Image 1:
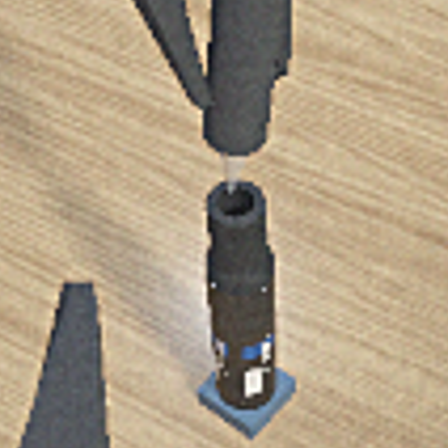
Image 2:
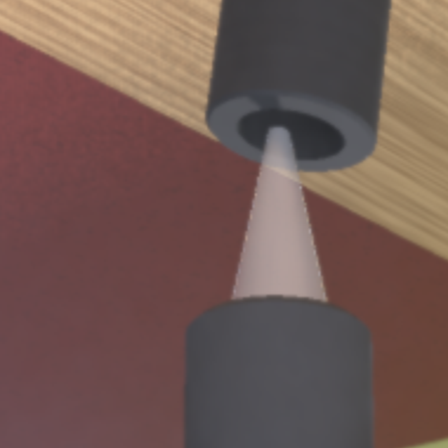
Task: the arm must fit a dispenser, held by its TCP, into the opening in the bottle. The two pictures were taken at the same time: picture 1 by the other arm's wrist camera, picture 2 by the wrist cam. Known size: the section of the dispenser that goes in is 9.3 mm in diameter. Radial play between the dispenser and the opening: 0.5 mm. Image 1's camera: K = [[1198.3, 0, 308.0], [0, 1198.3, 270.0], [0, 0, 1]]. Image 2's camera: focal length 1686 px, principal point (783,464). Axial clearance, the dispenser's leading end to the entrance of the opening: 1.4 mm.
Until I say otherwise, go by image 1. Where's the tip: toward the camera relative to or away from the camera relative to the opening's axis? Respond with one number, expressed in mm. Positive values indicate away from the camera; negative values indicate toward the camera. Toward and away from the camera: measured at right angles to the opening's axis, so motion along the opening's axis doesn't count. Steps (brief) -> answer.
Image 1: tip at (229,189), opening at (235,201)
Image 2: tip at (279,132), opening at (291,135)
Let g be the gap along the axis, d the offset away from image 1's camera, and s the offset to the right in image 1
s ≈ -1.4 mm
In image 1 it looks 3.1 mm out along the axis: 0.63 g + 0.78 d = 3.1
In image 2 it looks -0.1 mm out along the axis: 0.89 g - 0.45 d + 0.04 s = -0.1
Solving: g = 1.4 mm, d = 2.9 mm
Final answer: 2.9
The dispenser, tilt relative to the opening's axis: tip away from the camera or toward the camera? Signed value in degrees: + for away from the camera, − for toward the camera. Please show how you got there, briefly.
Tip at (229,189)
50 mm back along its center line: (243,43)
If it were straight, that would be at (221,51)
The difference has a component of 7.3 px away from the camera
At about 3.08 px/mm, that's 7.3 / 3.08 = 2.4 mm
Its back end leans asin(2.4 / 50) = 3° that way, so its tip points toward the camera
Final answer: -3
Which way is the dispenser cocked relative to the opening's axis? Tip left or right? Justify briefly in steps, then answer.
Tip at (229,189)
50 mm back along its center line: (243,43)
If it were straight, that would be at (221,51)
The difference has a component of 23.0 px right
At about 4.37 px/mm, that's 23.0 / 4.37 = 5.3 mm
Its back end leans asin(5.3 / 50) = 6° that way, so its tip points left
Final answer: left
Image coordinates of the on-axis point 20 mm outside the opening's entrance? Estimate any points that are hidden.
(232,151)
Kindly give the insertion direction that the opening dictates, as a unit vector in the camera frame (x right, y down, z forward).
[-0.01, 0.58, 0.81]
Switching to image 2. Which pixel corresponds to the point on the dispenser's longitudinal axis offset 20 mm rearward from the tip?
(279,327)
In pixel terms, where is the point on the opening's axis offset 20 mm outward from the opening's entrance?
(267,327)
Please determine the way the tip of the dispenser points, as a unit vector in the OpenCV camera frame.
[-0.09, -0.95, 0.30]
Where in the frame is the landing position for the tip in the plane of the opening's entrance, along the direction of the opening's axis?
(280,118)
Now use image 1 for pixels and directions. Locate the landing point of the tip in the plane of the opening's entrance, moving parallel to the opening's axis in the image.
(230,193)
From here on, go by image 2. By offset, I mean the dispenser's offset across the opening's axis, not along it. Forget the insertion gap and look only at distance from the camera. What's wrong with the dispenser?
Too close to the camera.
